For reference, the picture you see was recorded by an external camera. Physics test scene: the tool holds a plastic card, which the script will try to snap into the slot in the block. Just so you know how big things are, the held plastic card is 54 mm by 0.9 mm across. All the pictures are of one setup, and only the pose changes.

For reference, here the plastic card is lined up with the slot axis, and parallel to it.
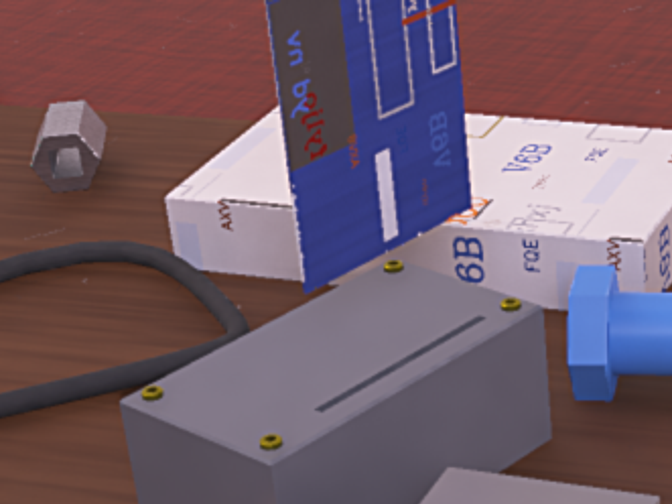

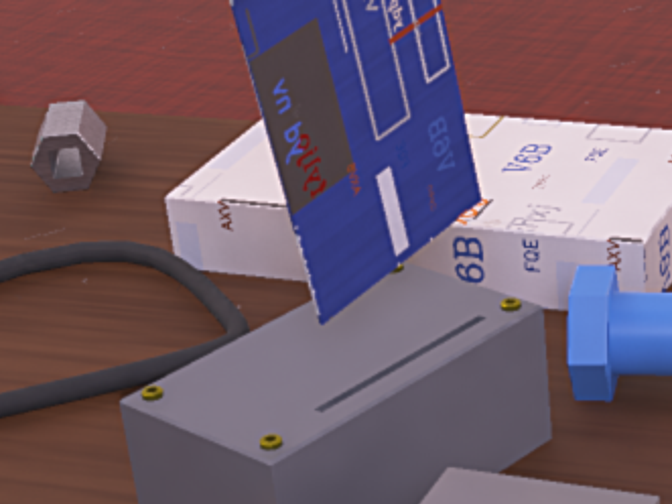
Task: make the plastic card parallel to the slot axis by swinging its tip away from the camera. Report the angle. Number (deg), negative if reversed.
-7.8

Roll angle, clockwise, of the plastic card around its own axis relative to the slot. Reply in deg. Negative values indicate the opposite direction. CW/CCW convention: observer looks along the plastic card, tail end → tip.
0.0
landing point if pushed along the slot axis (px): [414, 368]

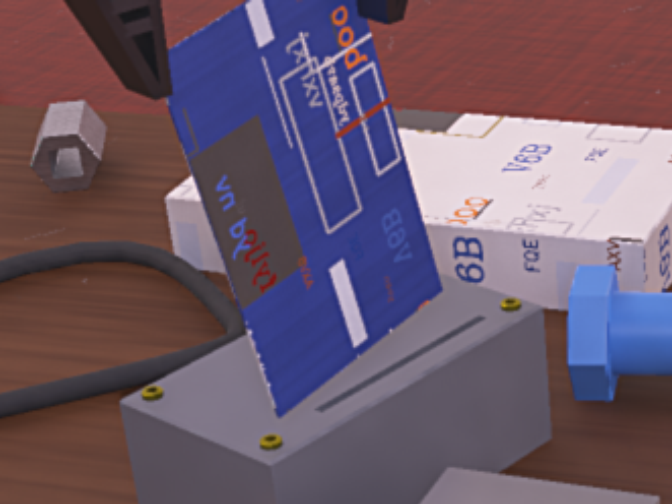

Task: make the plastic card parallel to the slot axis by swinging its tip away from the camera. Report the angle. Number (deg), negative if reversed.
-4.3

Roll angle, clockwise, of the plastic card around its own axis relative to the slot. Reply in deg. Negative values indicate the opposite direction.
+0.8

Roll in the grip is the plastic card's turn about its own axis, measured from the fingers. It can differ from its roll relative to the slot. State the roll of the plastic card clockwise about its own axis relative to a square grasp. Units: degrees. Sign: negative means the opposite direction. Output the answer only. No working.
-9.0
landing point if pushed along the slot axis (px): [367, 388]

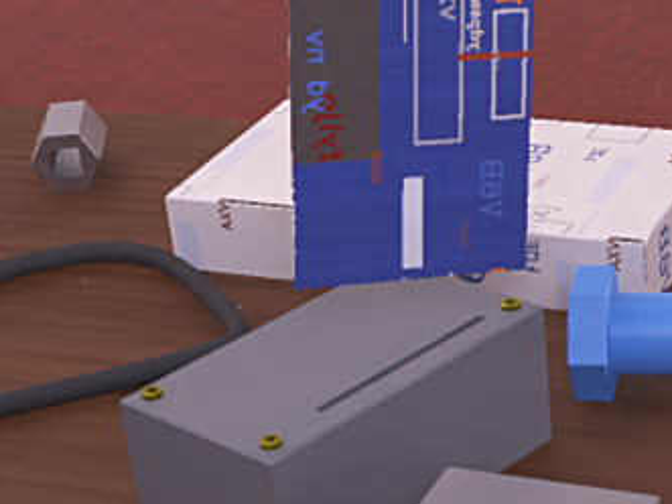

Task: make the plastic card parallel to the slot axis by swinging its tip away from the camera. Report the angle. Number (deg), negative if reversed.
+5.7

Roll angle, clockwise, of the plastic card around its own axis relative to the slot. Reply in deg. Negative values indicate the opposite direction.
+29.8
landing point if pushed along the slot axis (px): [421, 369]

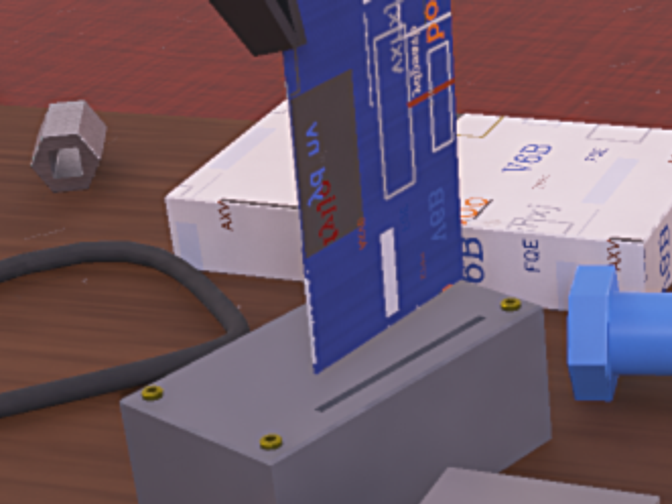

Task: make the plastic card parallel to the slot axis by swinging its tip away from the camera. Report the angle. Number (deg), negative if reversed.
-2.2

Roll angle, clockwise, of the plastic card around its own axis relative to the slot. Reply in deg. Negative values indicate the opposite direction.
-5.2
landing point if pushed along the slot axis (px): [396, 368]

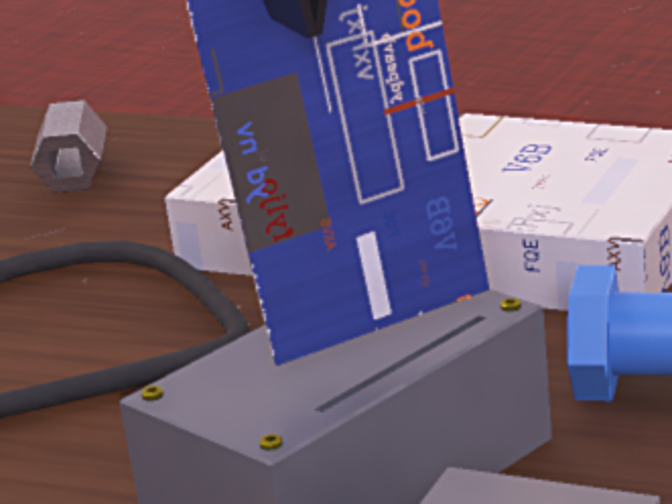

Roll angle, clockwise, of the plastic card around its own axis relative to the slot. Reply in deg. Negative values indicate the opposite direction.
+22.9
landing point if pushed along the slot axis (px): [388, 362]

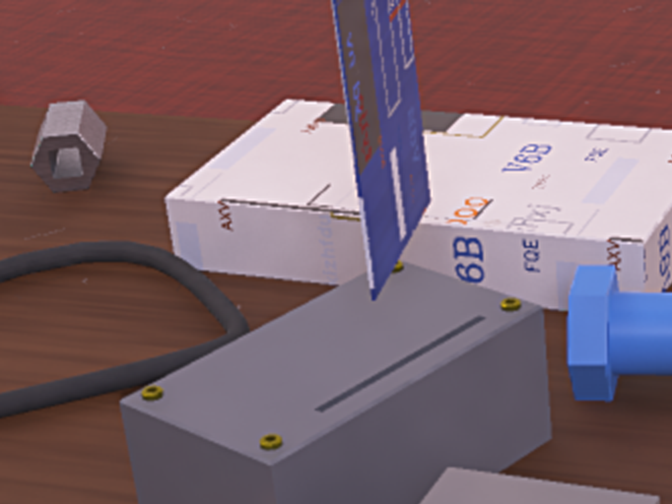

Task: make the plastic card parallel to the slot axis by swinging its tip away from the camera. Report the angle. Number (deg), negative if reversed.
+1.2

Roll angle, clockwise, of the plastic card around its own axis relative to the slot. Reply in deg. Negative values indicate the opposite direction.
-30.1
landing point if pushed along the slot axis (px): [414, 360]
